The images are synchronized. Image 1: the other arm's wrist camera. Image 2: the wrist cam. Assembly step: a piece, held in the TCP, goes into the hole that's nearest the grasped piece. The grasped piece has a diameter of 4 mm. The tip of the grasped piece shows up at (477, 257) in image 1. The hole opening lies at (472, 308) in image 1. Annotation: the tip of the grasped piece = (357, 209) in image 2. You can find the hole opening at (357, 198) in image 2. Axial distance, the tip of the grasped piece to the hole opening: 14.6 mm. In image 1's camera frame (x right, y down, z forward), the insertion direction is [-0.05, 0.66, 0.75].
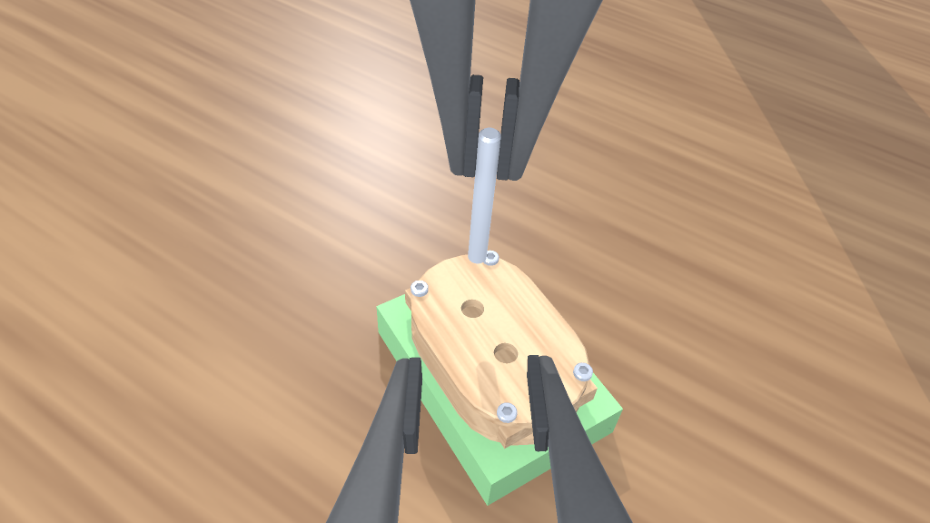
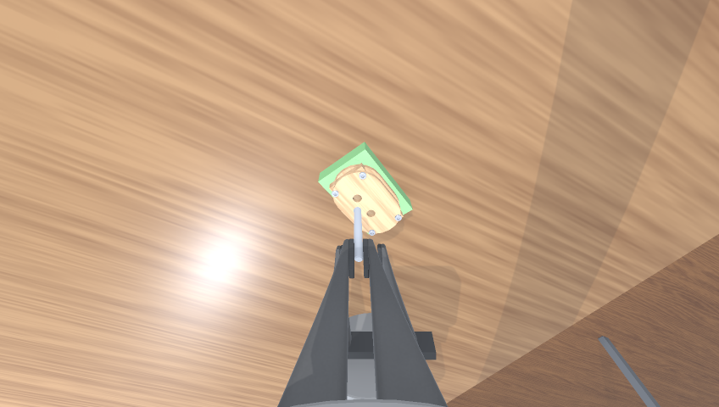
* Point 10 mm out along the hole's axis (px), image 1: (475, 281)
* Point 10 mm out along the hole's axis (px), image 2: (357, 208)
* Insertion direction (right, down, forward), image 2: [-0.01, -0.56, 0.83]
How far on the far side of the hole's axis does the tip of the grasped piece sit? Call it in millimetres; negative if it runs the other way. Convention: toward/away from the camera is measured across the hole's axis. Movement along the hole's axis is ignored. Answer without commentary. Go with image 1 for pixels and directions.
2.7
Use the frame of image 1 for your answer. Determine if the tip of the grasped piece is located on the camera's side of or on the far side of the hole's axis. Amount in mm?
Far side, 2.7 mm
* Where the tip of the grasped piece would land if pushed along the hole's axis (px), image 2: (357, 194)
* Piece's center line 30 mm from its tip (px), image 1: (487, 156)
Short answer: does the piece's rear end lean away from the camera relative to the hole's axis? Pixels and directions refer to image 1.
No
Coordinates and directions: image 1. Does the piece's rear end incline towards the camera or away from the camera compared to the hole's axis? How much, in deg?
Towards, 3°
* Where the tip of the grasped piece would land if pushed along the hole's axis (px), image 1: (473, 299)
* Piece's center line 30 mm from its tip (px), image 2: (358, 250)
